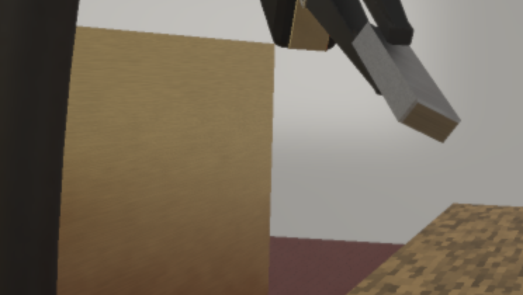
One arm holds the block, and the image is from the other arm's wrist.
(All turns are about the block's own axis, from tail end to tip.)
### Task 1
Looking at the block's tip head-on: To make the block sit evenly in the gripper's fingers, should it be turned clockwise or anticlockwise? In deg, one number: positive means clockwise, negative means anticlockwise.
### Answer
-25
